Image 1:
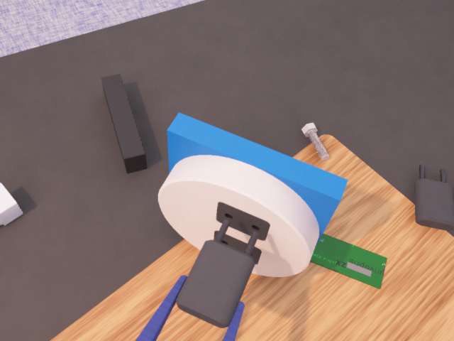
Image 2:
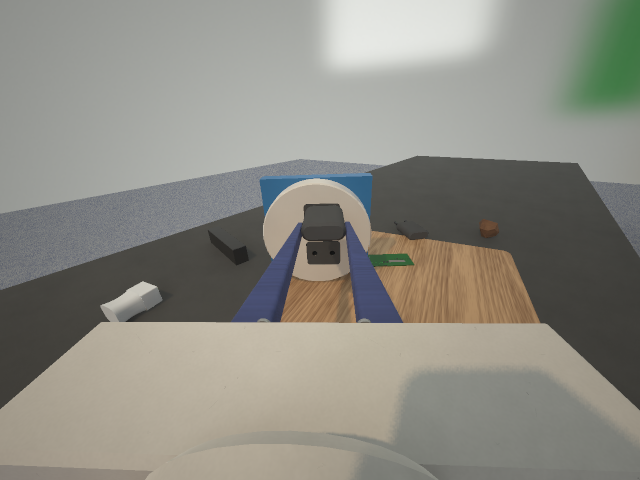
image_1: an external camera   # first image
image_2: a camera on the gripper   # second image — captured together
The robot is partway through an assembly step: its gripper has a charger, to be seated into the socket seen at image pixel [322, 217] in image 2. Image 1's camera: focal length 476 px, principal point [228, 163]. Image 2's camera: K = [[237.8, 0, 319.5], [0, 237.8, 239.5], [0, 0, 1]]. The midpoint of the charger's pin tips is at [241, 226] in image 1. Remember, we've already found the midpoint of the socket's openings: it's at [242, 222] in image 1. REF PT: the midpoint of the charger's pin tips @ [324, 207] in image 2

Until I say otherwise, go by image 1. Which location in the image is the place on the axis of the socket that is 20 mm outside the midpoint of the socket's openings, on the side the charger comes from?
[229, 247]
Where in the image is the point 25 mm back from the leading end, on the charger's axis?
[225, 261]
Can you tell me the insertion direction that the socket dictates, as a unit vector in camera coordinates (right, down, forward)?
[0.40, -0.74, 0.53]
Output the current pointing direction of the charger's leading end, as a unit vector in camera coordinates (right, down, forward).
[0.39, -0.75, 0.54]
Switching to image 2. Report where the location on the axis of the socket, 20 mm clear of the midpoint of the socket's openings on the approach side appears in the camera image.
[321, 225]
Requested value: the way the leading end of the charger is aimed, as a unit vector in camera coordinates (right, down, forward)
[0.02, -0.44, 0.90]
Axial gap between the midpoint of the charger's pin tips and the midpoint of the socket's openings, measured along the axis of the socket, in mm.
10 mm
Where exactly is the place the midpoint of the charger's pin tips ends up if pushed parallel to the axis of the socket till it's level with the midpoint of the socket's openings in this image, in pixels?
[324, 203]
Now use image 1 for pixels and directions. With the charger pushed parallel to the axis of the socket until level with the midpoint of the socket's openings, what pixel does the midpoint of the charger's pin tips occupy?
[248, 213]
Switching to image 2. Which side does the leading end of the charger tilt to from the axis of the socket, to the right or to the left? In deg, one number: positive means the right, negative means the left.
-0.8
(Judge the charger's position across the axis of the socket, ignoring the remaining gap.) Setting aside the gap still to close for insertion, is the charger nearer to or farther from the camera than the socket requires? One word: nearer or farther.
nearer
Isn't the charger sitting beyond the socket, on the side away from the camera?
No
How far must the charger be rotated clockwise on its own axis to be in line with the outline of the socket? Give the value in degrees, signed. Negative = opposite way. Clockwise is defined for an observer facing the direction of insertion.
0.0
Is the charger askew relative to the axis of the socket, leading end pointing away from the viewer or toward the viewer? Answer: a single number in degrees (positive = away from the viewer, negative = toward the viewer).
0.3
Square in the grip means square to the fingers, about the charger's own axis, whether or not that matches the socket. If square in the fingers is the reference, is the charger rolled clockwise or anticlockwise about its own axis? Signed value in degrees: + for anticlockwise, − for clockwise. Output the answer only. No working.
0.0
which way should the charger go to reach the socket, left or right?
left
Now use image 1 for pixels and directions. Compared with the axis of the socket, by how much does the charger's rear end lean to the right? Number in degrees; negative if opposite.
0.8
